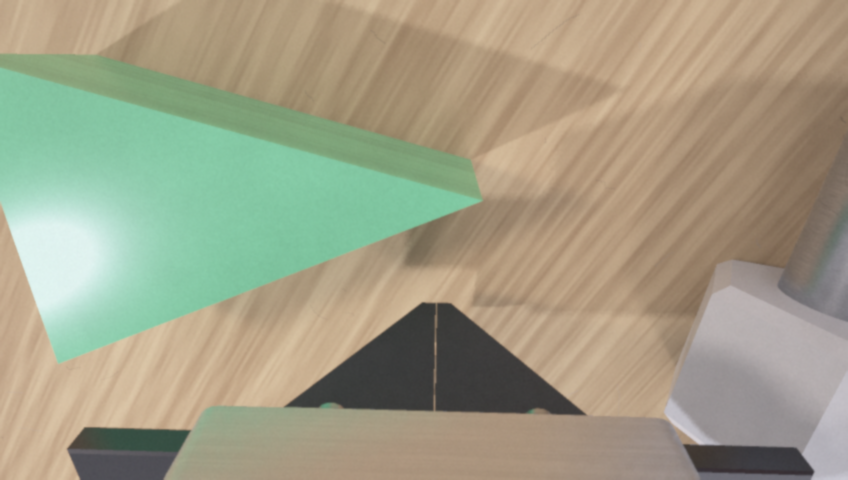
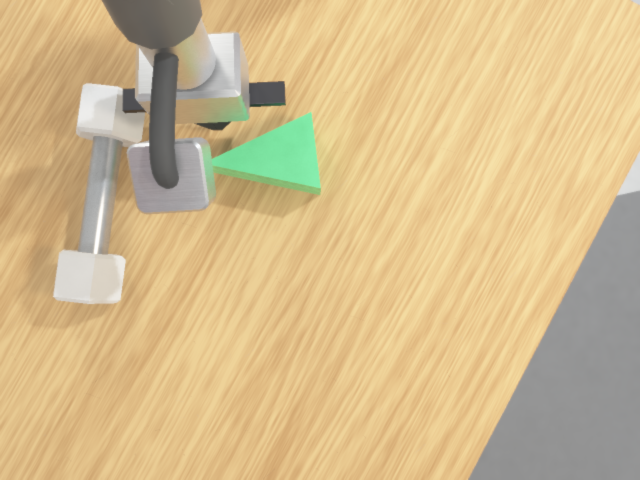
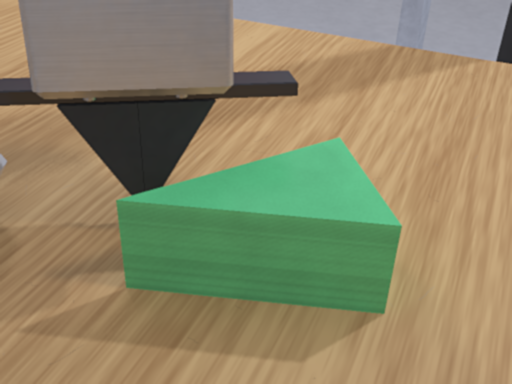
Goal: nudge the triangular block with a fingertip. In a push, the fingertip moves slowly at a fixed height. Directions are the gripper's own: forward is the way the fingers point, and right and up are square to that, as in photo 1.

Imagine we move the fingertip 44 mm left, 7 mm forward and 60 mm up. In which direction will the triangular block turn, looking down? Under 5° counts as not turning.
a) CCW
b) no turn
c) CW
a

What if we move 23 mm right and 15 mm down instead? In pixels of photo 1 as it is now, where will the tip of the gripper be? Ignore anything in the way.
(516, 372)

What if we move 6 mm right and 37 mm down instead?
(453, 426)
